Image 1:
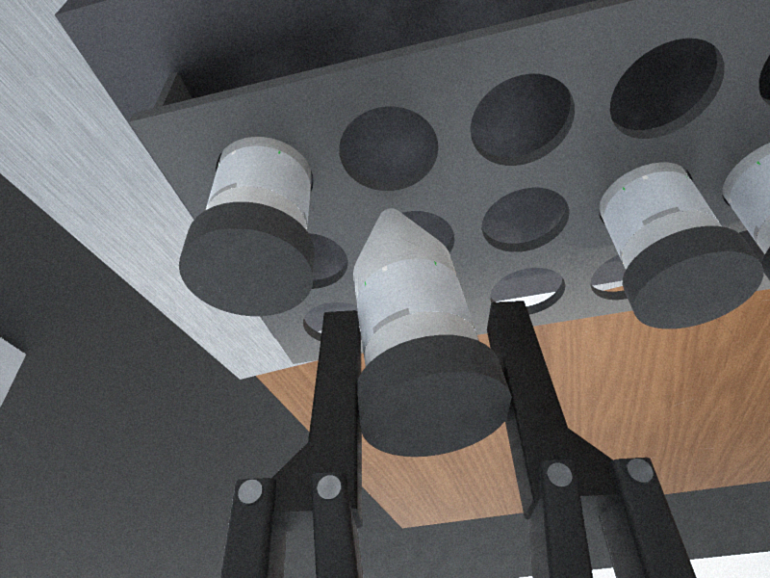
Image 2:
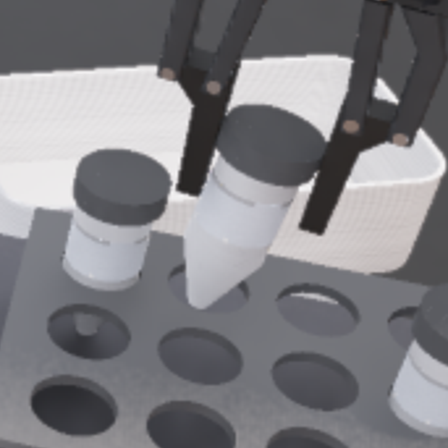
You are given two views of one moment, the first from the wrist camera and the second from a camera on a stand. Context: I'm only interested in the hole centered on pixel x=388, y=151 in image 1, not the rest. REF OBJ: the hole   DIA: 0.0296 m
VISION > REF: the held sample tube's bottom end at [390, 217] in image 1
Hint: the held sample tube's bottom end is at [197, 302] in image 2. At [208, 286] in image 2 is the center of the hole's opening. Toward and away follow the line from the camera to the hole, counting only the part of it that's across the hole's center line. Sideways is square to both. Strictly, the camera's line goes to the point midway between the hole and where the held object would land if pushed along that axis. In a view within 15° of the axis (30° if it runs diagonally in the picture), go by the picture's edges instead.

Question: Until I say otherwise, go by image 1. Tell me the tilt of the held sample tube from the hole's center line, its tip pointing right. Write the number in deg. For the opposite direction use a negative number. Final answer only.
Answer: -6
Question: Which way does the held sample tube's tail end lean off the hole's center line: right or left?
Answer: Right
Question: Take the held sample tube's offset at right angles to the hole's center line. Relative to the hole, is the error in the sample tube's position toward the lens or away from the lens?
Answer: Away from the lens
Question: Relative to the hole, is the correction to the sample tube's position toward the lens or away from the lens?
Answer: Toward the lens
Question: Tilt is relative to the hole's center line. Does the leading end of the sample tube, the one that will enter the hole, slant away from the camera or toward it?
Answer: away
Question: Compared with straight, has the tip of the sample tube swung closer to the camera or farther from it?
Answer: farther
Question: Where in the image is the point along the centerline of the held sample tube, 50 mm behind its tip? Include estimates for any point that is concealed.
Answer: [418, 337]
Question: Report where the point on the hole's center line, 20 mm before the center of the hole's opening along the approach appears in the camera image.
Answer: [391, 194]
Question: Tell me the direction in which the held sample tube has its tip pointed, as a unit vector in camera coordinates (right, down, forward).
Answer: [-0.13, -0.70, 0.70]
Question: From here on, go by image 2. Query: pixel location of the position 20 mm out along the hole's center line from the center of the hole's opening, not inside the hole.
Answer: [222, 244]
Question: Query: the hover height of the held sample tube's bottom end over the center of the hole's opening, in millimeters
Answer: 7 mm
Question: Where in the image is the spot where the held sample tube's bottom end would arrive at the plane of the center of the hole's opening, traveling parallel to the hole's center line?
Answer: [193, 317]
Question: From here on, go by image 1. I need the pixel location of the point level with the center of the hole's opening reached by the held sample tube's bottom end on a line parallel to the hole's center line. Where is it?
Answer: [389, 202]
